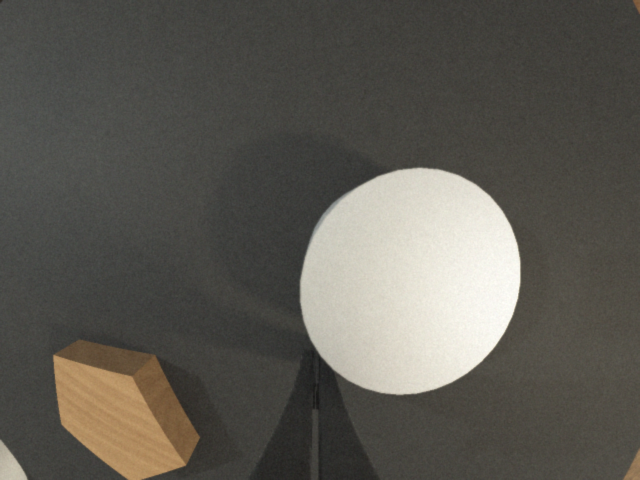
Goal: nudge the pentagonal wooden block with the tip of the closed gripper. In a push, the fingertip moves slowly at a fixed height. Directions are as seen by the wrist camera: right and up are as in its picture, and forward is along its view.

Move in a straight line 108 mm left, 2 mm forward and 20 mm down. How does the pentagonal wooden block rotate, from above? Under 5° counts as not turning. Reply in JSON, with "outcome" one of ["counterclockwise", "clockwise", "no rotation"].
{"outcome": "counterclockwise"}
